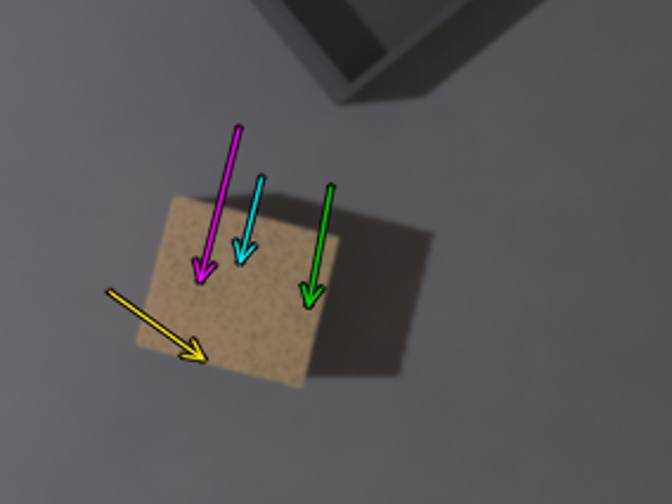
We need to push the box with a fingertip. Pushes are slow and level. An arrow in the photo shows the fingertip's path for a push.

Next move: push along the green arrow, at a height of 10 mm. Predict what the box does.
It slides, and turns clockwise by about 35° (seen from above).
